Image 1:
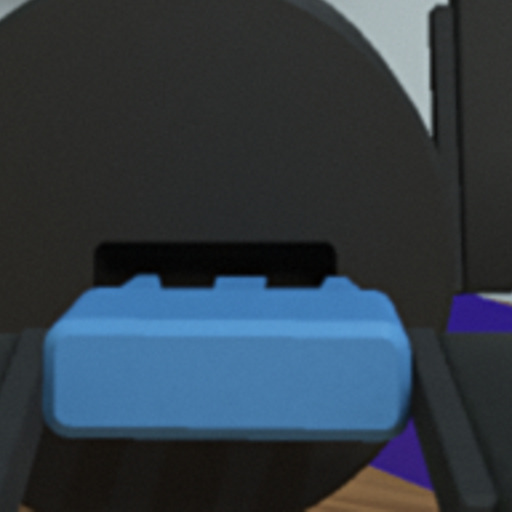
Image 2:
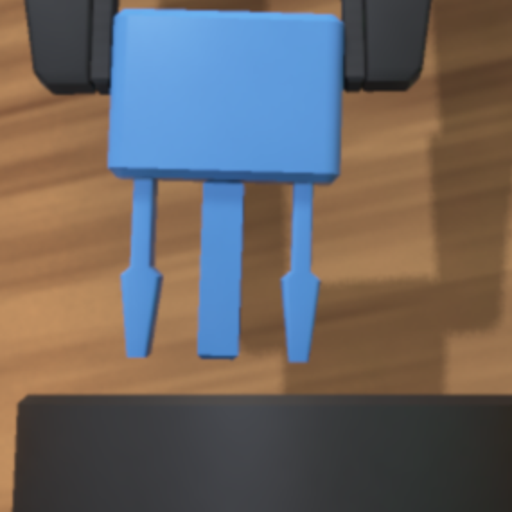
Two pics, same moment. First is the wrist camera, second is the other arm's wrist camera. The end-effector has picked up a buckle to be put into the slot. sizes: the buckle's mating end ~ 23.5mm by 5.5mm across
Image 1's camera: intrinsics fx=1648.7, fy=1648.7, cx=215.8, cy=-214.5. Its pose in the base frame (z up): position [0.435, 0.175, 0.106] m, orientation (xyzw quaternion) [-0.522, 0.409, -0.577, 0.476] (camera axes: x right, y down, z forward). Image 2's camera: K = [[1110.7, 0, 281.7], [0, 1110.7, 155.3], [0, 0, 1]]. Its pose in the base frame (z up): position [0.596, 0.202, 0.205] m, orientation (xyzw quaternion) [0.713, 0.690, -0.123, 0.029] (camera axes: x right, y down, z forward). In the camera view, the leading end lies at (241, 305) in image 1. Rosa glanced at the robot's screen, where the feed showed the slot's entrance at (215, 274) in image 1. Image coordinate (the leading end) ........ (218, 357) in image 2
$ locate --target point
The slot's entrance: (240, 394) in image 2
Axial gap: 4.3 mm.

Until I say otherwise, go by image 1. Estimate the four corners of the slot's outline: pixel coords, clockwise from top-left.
(93, 240), (336, 241), (337, 307), (93, 307)
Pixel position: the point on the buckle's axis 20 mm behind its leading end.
(235, 337)
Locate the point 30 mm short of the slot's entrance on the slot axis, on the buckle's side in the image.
(209, 365)
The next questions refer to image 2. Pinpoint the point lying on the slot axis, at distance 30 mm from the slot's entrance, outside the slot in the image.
(242, 141)
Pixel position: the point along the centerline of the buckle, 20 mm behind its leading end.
(224, 188)
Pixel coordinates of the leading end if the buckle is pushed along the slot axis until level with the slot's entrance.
(218, 394)
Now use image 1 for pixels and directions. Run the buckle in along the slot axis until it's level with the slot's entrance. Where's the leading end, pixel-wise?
(241, 293)
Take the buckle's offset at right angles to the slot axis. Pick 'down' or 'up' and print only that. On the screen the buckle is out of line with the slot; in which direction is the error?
down
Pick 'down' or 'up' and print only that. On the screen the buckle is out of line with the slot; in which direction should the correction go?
up
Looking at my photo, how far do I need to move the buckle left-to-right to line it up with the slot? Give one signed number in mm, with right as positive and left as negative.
-2.7 mm
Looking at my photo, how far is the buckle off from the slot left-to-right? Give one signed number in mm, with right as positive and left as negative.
+2.7 mm
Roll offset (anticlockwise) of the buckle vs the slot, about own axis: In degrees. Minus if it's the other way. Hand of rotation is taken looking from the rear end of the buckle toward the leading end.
0
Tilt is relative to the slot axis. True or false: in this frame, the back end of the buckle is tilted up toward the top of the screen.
True
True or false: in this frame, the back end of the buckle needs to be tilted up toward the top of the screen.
False
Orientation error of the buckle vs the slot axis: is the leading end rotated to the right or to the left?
Right
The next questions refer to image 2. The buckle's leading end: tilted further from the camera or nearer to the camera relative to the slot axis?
Further
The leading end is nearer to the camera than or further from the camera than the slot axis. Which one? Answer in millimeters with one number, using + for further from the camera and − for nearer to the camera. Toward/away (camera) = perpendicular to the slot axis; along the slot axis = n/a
2.1
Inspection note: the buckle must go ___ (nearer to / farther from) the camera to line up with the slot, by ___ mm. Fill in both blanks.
Nearer to, 2.1 mm
